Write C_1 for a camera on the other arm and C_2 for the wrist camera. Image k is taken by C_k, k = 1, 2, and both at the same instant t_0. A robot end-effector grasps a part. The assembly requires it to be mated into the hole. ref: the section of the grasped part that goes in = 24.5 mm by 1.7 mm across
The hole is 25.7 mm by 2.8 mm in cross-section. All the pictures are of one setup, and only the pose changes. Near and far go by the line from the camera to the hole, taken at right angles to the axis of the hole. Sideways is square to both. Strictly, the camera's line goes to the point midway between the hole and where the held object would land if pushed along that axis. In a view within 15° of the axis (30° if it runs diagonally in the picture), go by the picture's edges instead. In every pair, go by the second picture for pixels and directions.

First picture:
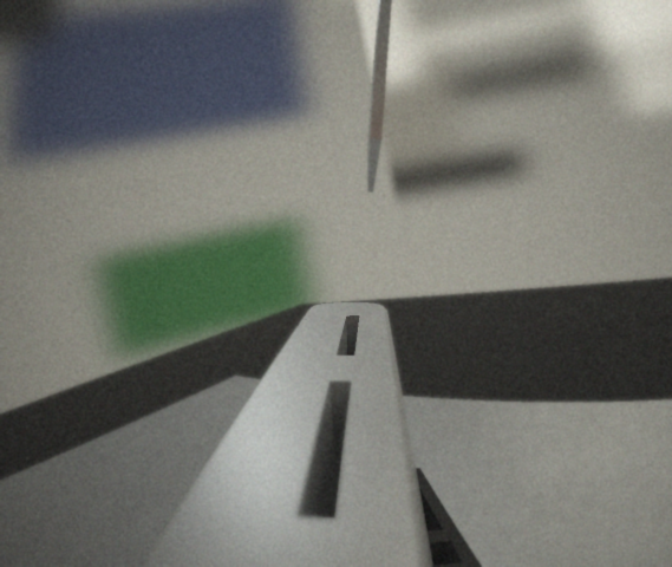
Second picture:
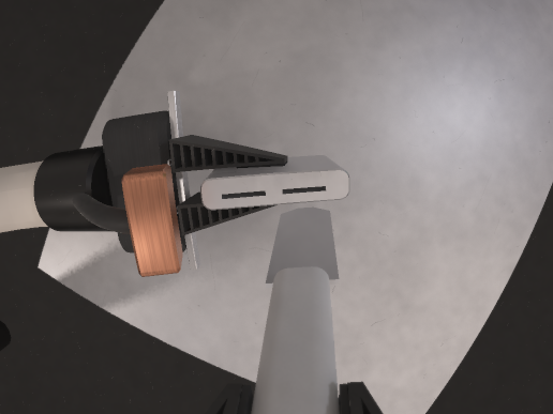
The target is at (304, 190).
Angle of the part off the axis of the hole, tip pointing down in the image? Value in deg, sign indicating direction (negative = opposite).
-4
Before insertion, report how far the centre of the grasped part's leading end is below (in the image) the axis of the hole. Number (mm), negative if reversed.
+4.0
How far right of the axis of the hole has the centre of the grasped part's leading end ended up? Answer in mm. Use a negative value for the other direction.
-2.0
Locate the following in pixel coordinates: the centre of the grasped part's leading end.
(305, 208)
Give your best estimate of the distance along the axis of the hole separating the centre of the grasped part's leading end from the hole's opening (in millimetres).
25.4 mm

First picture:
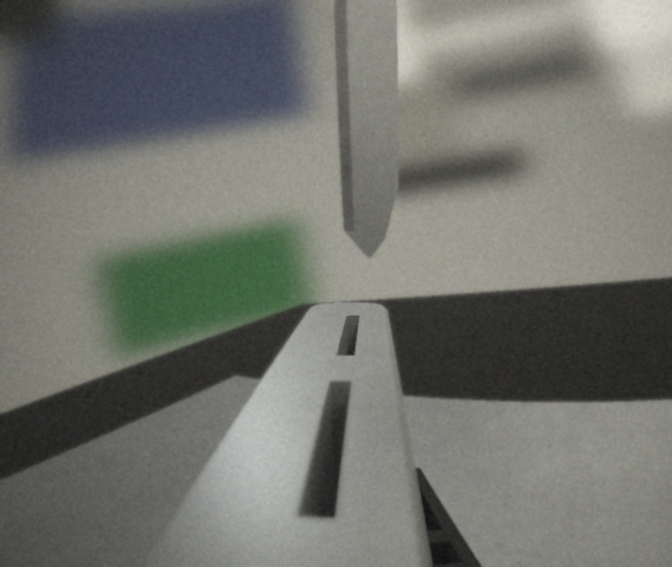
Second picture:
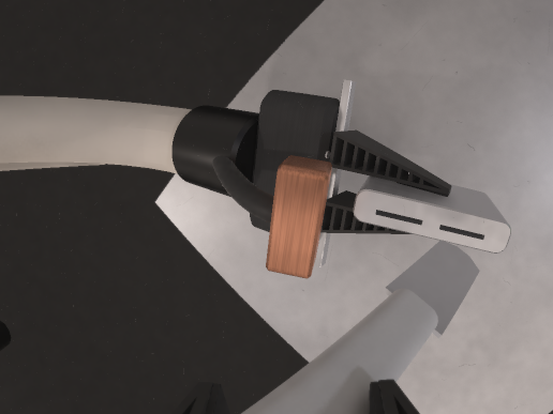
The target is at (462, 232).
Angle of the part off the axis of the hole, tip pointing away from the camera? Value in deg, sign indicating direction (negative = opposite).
+12
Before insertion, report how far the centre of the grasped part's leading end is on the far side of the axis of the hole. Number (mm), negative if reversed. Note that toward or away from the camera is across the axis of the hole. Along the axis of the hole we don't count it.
+4.2
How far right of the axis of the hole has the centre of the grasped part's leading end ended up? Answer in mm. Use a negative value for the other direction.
-2.7
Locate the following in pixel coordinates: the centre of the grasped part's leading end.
(462, 252)
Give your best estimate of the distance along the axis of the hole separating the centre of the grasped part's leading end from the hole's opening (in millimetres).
15.5 mm

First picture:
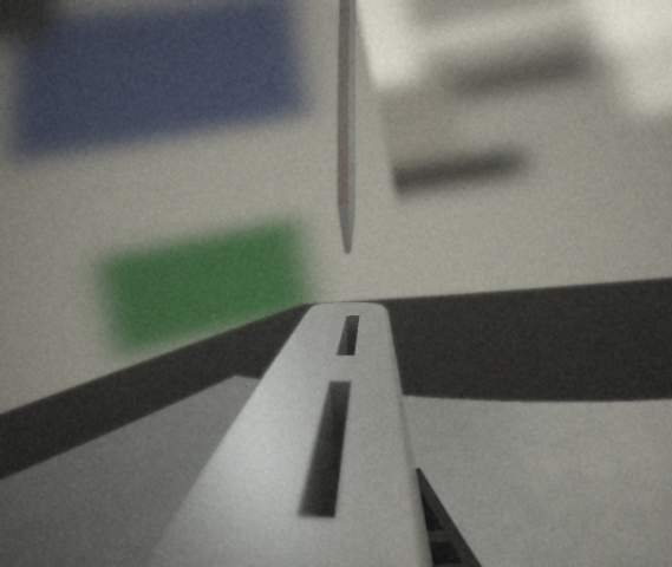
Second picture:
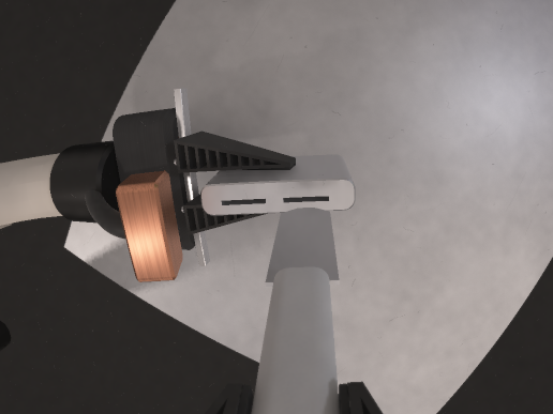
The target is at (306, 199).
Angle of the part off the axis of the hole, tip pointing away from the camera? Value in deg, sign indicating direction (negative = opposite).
0
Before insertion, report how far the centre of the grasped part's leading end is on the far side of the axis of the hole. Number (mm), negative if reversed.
0.0
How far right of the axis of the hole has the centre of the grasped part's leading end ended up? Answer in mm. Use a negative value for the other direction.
0.0
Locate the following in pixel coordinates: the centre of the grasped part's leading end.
(305, 208)
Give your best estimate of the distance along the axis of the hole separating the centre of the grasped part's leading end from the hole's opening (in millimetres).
14.8 mm

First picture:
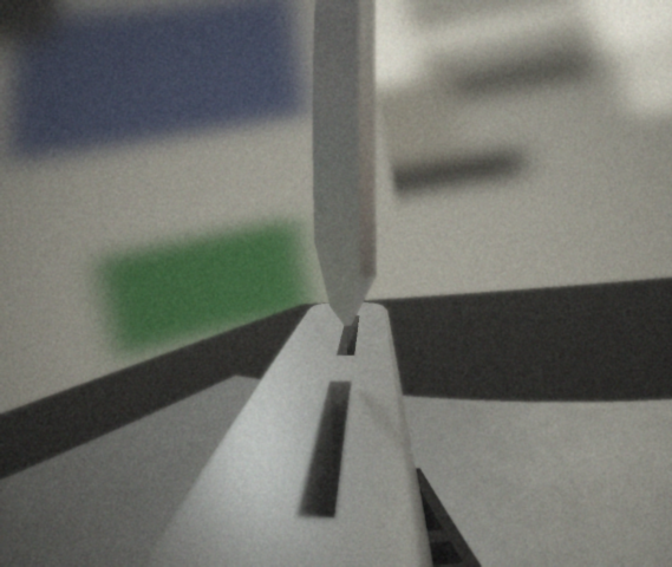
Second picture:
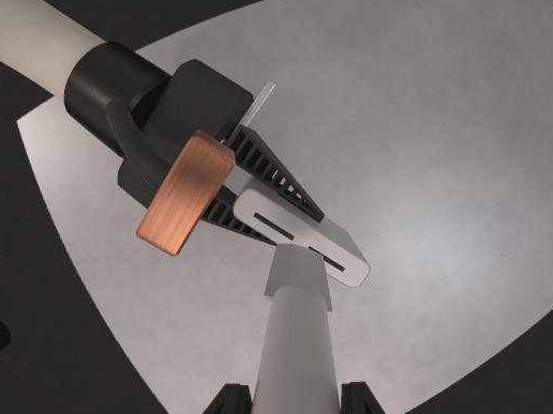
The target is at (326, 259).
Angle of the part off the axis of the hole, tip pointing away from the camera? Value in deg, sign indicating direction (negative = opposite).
+4
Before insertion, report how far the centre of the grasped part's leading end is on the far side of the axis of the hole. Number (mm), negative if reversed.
-14.8
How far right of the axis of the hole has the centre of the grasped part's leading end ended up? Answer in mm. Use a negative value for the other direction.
-11.9
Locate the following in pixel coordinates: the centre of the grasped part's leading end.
(300, 246)
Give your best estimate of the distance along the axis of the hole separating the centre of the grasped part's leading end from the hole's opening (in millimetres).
7.9 mm

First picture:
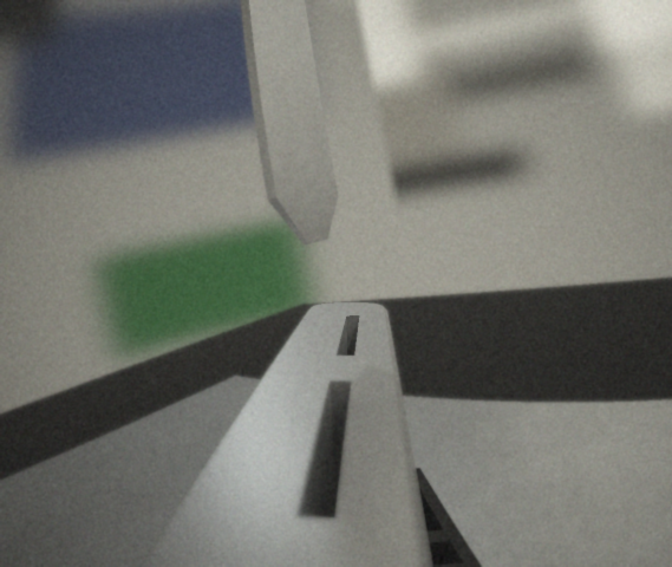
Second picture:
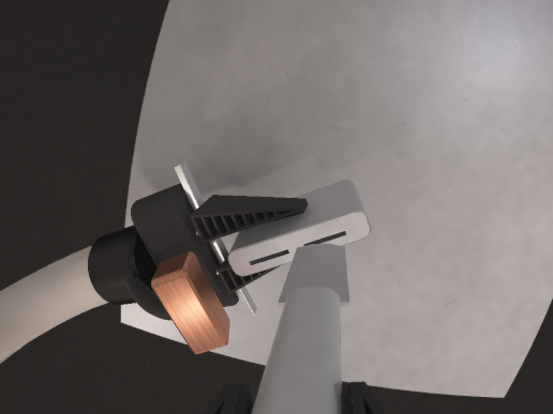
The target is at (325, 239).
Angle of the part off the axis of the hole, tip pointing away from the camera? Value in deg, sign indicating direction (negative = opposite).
+9
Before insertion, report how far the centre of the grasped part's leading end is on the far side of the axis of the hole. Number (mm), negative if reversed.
-5.2
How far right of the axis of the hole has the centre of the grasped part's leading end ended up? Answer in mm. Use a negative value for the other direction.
-2.1
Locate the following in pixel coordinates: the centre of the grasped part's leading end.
(321, 244)
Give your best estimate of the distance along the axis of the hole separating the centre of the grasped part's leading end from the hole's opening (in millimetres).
16.6 mm

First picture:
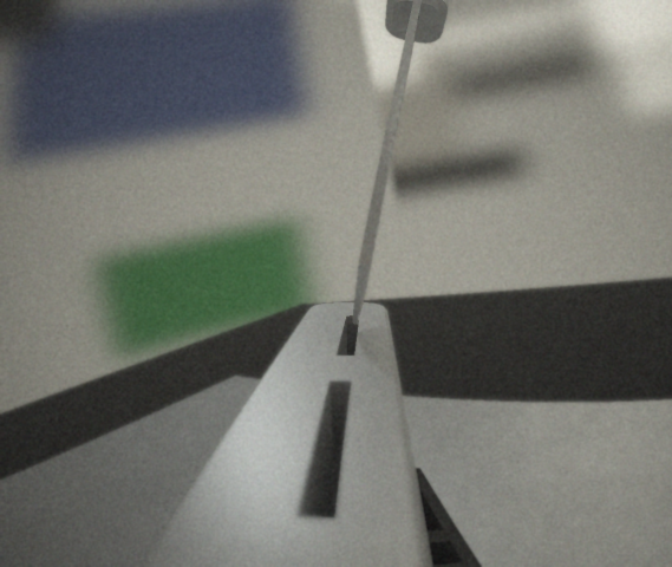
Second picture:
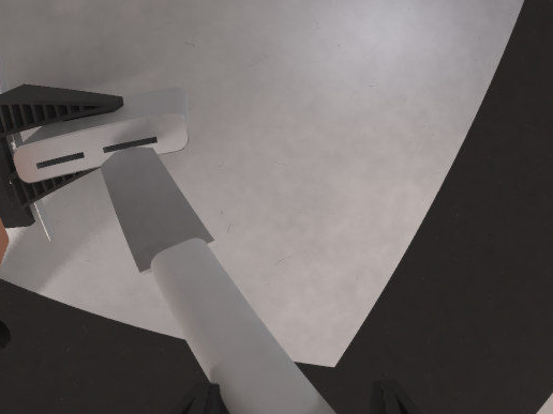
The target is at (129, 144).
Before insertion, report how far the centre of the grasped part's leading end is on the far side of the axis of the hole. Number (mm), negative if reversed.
+2.6
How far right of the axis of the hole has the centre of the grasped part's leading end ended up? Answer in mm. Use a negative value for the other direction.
-1.7
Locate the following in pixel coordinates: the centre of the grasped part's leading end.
(123, 150)
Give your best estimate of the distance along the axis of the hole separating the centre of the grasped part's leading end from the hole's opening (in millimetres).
2.6 mm
